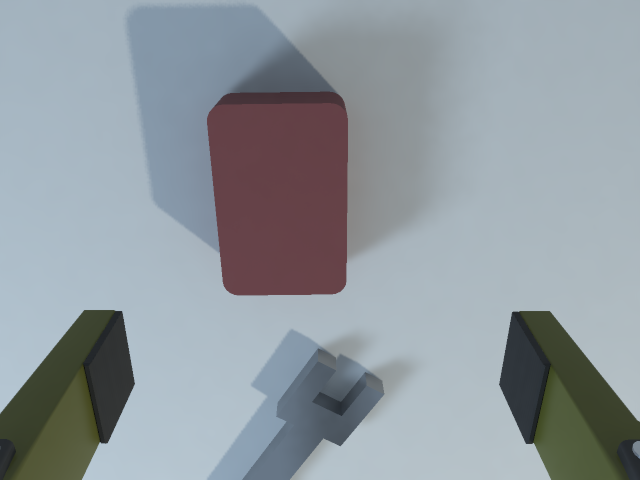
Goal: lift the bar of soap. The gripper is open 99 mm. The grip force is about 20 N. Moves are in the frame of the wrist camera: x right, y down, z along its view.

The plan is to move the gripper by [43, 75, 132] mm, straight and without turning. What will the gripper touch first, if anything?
Nothing
